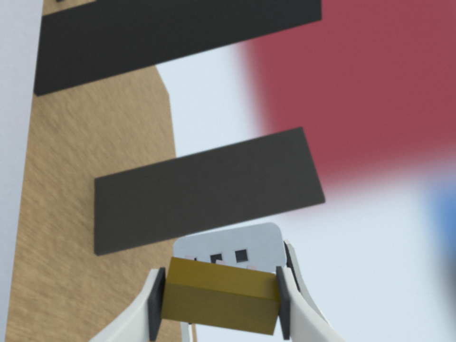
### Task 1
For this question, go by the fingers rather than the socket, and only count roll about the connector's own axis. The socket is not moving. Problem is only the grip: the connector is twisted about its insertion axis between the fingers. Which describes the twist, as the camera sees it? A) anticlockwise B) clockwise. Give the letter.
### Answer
B

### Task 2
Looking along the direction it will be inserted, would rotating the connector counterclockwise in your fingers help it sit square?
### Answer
Yes

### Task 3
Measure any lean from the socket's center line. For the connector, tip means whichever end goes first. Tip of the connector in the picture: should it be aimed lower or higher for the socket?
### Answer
lower

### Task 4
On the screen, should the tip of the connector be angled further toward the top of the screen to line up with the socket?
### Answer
No

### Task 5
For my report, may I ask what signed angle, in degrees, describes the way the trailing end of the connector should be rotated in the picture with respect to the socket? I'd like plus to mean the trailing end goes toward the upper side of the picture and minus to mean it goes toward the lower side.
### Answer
+23°

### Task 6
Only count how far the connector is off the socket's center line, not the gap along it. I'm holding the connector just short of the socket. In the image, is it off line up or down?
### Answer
up

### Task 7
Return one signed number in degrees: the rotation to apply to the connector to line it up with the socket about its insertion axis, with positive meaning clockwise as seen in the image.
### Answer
-20

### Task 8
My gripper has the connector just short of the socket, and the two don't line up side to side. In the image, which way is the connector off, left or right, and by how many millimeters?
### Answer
Right, 2.4 mm

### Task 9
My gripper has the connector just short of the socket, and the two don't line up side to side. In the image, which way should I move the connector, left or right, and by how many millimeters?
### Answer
Left, 2.4 mm
